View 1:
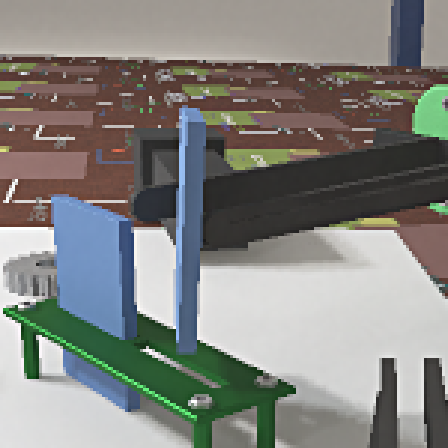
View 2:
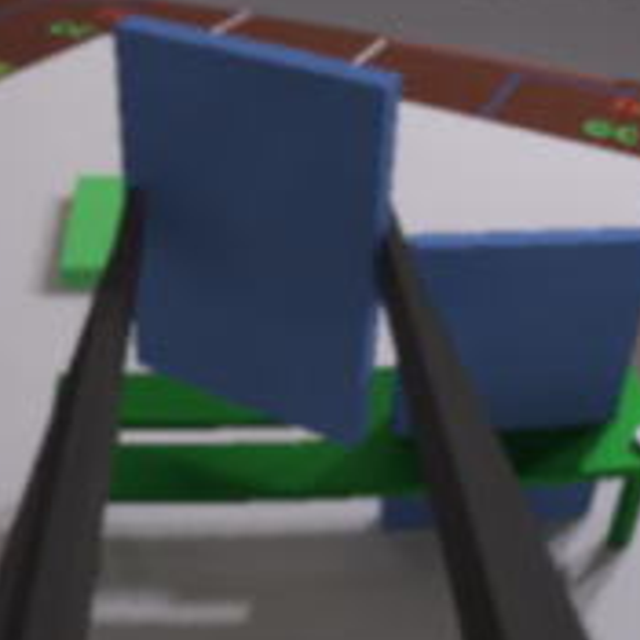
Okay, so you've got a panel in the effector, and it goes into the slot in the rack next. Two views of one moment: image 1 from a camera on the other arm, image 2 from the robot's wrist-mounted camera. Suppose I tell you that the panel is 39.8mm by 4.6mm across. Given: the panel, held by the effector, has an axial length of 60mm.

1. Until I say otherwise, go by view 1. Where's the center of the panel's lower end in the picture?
[184, 330]
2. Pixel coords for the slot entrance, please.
[179, 363]
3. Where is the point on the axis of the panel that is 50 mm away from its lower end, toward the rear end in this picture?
[191, 151]
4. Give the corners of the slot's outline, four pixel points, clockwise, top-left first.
[131, 344], [148, 340], [231, 383], [214, 388]
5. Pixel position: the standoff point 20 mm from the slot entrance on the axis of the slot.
[177, 295]
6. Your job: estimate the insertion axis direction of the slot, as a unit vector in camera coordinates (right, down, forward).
[-0.05, 0.94, 0.35]
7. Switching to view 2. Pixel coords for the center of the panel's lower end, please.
[247, 398]
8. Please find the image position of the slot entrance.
[241, 430]
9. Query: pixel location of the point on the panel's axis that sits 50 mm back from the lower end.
[249, 114]
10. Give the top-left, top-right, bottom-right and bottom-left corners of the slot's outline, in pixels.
[119, 421], [361, 416], [365, 437], [117, 442]
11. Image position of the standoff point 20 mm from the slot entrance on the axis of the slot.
[241, 332]
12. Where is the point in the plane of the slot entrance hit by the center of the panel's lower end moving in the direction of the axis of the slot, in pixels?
[247, 440]
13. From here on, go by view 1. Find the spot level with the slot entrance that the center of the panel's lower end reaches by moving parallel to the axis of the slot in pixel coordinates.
[185, 360]
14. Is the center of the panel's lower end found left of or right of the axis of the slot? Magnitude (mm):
right, 1.6 mm
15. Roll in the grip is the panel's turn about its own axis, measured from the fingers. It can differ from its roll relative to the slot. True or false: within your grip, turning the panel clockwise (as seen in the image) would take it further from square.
True
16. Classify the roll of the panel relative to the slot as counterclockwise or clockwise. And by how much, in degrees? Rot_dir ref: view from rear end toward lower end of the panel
clockwise, 32°
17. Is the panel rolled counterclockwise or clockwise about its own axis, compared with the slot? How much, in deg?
clockwise, 32°
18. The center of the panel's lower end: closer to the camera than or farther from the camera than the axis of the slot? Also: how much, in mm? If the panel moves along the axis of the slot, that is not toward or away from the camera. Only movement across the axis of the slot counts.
farther, 2.1 mm
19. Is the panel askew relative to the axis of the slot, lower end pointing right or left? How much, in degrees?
left, 3°
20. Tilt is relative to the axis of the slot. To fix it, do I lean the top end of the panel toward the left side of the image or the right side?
Left side
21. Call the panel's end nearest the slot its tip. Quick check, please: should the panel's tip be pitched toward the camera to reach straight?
No
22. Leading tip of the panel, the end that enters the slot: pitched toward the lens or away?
Toward the lens
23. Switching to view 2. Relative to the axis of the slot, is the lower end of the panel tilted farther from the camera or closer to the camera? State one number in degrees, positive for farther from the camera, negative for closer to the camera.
4
